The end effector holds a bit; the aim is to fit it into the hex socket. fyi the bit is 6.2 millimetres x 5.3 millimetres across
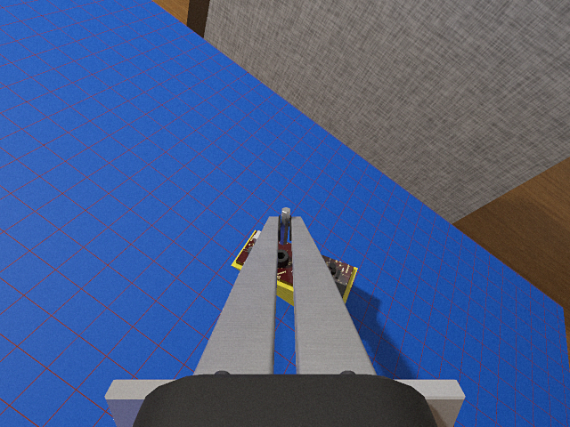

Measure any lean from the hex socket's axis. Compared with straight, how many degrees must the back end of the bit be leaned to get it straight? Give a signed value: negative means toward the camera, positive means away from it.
-7.5°
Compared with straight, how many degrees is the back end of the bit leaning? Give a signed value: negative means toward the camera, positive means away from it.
+7.5°
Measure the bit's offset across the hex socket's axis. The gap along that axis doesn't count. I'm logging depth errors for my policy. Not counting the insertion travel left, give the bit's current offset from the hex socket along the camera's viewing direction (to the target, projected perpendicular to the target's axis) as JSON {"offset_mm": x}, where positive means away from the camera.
{"offset_mm": 3.8}
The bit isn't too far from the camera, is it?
Yes, it is.
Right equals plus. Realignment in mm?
-1.8 mm
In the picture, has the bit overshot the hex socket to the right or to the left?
It has overshot to the right.
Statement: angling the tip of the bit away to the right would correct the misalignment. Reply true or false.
true
